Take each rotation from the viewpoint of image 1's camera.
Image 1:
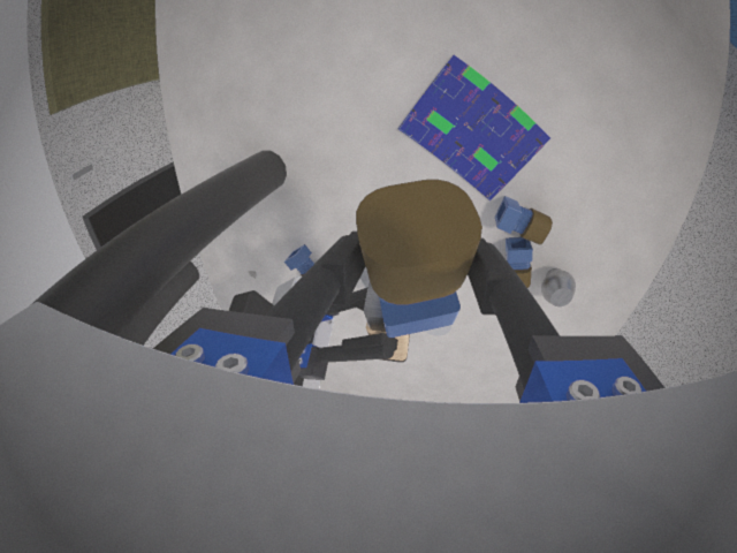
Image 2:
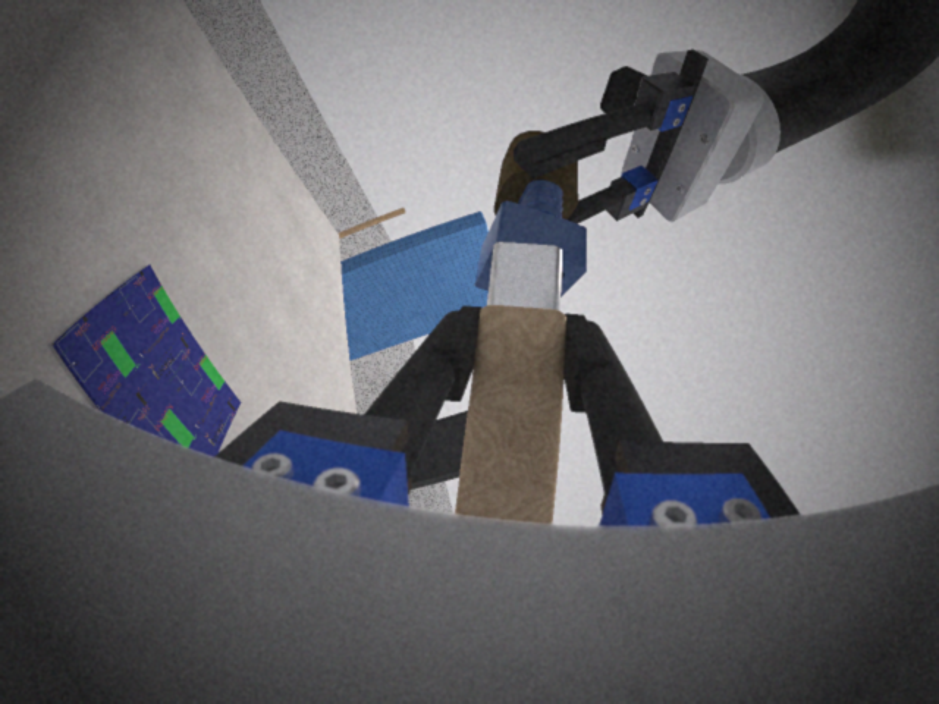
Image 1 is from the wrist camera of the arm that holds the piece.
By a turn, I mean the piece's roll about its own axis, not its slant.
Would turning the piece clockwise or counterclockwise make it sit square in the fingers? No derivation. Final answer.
Clockwise
